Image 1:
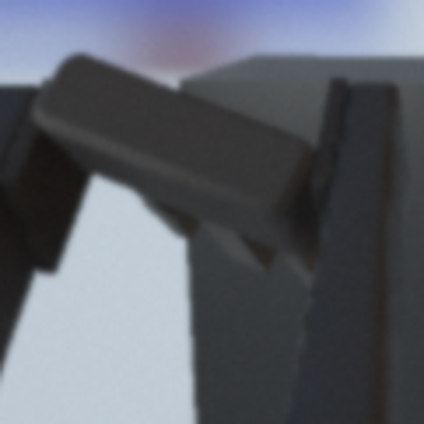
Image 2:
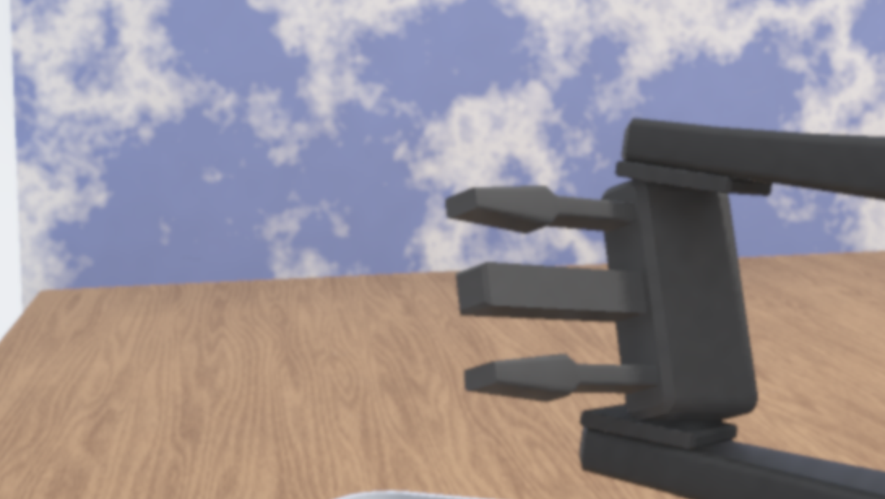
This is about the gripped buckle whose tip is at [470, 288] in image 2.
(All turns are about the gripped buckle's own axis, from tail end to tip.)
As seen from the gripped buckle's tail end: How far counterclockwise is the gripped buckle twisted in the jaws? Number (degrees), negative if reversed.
-22
